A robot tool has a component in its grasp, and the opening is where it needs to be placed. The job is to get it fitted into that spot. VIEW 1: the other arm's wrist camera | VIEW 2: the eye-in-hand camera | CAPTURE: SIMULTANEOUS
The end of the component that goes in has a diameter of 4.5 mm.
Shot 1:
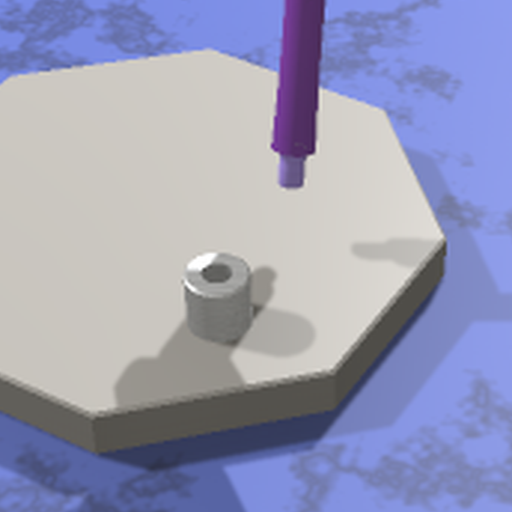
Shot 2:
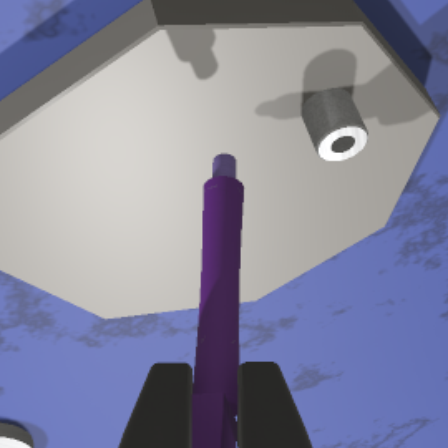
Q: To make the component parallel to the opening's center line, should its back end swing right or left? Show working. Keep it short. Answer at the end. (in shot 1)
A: Leading end at (290, 184)
20 mm back along its center line: (299, 71)
If it were straight, that would be at (288, 85)
The difference has a component of 11.8 px right
At about 6.15 px/mm, that's 11.8 / 6.15 = 1.9 mm
Its back end leans asin(1.9 / 20) = 5° that way, so its leading end points left
Answer: Left

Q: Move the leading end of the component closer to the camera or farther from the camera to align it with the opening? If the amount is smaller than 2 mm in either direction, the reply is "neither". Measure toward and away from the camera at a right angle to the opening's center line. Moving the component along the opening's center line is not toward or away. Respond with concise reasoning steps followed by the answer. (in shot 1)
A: Shot 1: leading end at (290, 184), opening at (217, 273)
Shot 2: leading end at (224, 160), opening at (343, 144)
Let g be the gap along the axis, d the offset away from shot 1's camera, and s the offset to the right in shot 1
s ≈ 12.7 mm
In shot 1 it looks 14.4 mm out along the axis: 0.76 g + 0.65 d - 0.02 s = 14.4
In shot 2 it looks -21.4 mm across the axis (right is positive): -1.0 d - 0.03 s = -21.4
Solving: g = 1.3 mm, d = 21.0 mm
Answer: Closer

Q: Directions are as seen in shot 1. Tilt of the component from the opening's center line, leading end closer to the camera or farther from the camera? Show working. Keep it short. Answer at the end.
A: Leading end at (290, 184)
20 mm back along its center line: (299, 71)
If it were straight, that would be at (288, 85)
The difference has a component of 18.1 px farther from the camera
At about 3.56 px/mm, that's 18.1 / 3.56 = 5.1 mm
Its back end leans asin(5.1 / 20) = 15° that way, so its leading end points closer to the camera
Answer: Closer
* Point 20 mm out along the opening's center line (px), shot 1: (211, 173)
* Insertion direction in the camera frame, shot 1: [-0.03, 0.69, 0.72]
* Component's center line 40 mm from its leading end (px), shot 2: (217, 362)
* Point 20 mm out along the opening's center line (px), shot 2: (379, 227)
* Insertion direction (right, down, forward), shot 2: [-0.25, -0.69, 0.68]
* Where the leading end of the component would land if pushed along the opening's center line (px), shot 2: (223, 155)
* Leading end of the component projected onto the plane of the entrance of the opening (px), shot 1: (290, 190)
